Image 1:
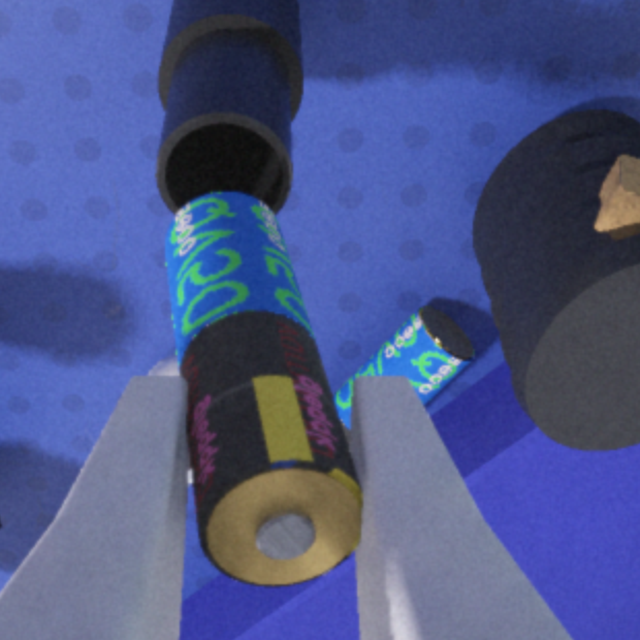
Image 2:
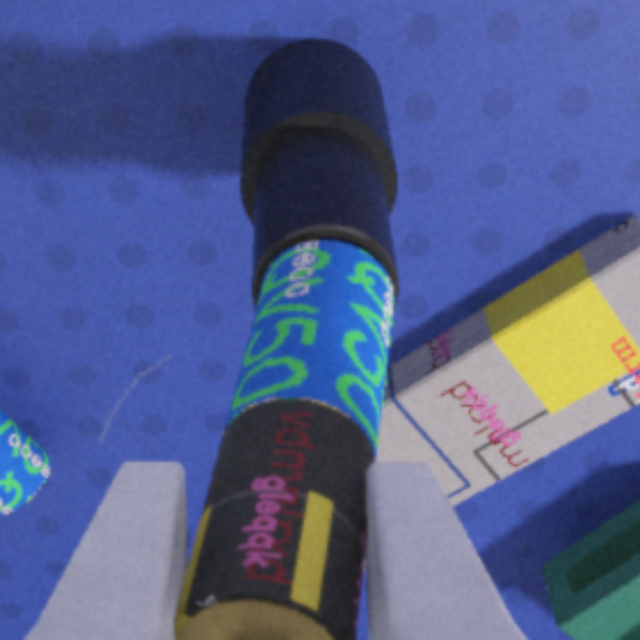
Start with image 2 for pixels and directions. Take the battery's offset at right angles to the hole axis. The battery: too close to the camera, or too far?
Too close

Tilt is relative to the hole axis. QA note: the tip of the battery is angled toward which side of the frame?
Right

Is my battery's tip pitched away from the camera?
No.
